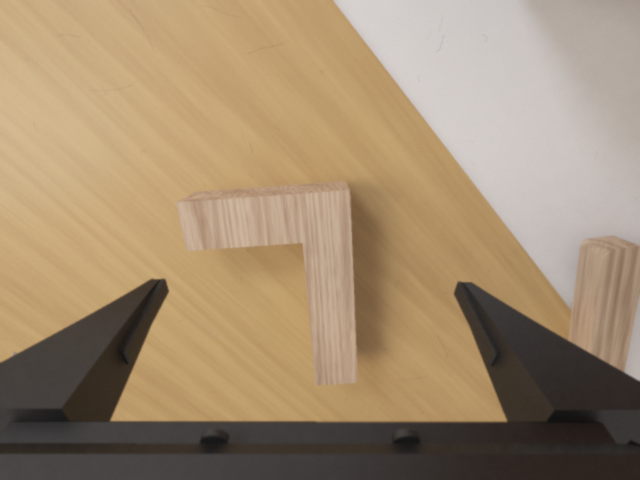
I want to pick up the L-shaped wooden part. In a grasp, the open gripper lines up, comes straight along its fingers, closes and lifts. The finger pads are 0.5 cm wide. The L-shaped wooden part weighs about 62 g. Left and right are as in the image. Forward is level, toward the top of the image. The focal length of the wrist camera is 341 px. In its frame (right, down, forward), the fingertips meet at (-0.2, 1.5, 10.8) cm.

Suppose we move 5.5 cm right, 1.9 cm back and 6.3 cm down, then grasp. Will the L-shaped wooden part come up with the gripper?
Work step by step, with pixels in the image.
Open fingertips: (331, 262) and (507, 264)
Their height above the table: 2.0 cm
Way in: a finger hits the L-shaped wooden part at (331, 274).
Answer: No

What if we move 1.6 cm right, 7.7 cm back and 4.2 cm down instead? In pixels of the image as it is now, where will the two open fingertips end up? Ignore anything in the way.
(254, 384) and (433, 385)

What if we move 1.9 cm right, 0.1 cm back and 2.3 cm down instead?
(244, 261) and (481, 263)

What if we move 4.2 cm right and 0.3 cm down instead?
(302, 279) and (579, 282)

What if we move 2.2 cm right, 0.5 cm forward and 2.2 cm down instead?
(250, 246) and (492, 249)

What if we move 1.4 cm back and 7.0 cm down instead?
(226, 248) and (400, 250)

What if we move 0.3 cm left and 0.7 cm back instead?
(161, 305) and (443, 308)

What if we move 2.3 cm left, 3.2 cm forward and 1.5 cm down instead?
(101, 175) and (380, 179)

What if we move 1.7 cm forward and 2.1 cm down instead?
(184, 215) and (437, 218)
